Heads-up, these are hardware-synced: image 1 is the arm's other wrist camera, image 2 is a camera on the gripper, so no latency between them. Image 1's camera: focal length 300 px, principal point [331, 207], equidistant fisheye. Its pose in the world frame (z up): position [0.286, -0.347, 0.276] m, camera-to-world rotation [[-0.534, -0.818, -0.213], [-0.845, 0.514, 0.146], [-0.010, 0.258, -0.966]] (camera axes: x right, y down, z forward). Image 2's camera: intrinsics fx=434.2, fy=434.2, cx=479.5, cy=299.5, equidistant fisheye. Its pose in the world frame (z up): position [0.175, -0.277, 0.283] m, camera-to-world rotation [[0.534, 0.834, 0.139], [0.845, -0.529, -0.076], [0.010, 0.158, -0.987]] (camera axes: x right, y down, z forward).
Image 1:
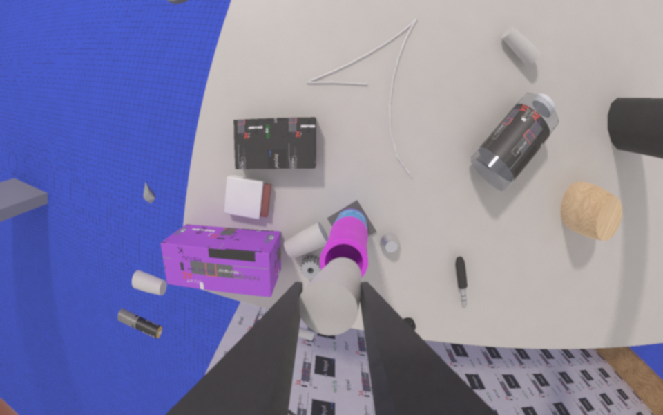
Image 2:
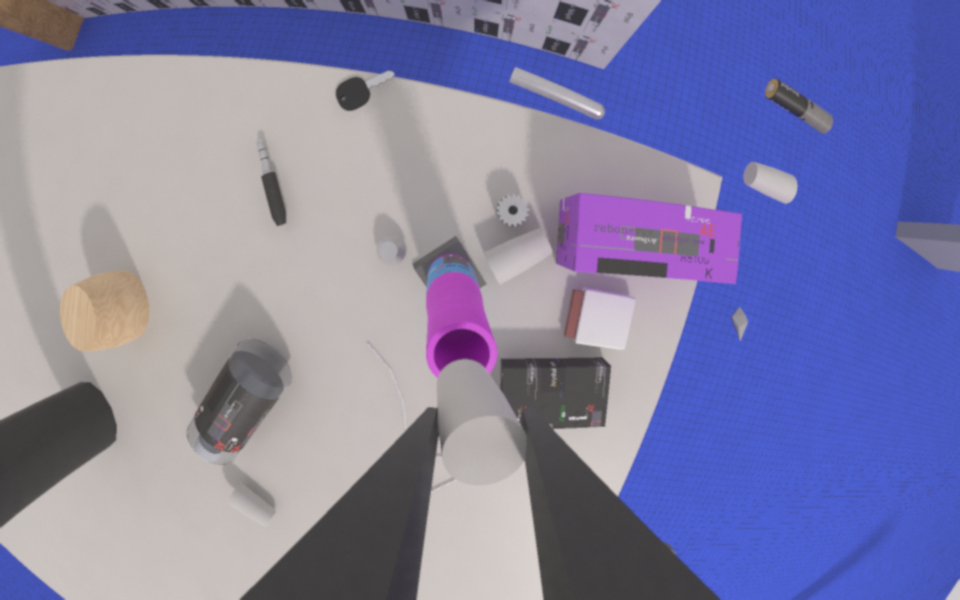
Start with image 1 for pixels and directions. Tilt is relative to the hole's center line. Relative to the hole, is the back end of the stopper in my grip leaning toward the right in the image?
No

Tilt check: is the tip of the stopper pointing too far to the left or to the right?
right

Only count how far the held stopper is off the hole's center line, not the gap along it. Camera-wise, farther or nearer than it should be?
Nearer

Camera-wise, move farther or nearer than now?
Farther

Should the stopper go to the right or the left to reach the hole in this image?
The left

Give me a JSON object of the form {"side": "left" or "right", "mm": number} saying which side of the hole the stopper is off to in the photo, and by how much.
{"side": "right", "mm": 1}
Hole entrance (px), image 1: [343, 262]
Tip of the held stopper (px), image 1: [342, 275]
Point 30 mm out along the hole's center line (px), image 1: [340, 279]
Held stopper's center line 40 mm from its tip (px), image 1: [328, 306]
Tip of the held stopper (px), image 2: [463, 383]
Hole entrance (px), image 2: [461, 355]
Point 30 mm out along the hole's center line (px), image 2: [466, 389]
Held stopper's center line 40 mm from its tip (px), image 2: [484, 447]
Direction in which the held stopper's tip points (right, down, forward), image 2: [-0.18, -0.29, 0.94]
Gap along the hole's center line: 25 mm
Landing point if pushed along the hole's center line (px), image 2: [459, 356]
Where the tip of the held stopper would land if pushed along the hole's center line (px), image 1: [345, 261]

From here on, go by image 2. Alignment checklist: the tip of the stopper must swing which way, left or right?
right

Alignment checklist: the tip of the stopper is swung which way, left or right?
left
